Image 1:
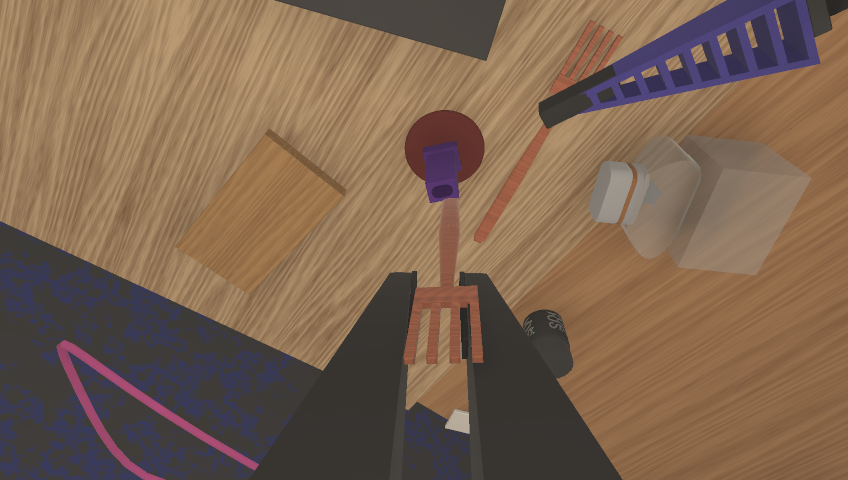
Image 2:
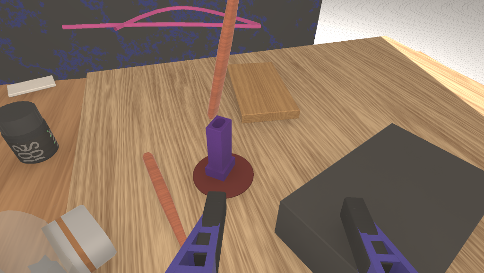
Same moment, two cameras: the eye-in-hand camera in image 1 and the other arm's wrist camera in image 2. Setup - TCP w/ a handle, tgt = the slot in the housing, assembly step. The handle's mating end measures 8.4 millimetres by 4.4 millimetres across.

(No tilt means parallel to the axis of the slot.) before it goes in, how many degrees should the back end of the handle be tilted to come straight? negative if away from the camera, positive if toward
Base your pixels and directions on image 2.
-7°
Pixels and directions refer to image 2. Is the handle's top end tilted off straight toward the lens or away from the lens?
Toward the lens, 7 degrees.
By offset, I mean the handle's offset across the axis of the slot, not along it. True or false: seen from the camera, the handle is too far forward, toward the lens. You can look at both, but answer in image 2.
True
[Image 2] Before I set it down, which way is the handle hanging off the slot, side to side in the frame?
Left
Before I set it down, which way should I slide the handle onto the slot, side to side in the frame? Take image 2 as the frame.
Right
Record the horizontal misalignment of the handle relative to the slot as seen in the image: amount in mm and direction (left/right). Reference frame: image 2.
4.1 mm left
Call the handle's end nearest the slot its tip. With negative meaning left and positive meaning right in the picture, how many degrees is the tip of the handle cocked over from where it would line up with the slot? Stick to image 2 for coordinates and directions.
-10°
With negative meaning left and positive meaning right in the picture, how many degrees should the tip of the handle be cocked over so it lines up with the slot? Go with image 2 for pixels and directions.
10°
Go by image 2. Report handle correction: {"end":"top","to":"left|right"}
{"end":"top","to":"left"}
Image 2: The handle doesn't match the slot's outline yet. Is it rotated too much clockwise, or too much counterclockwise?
It's rotated too much clockwise.
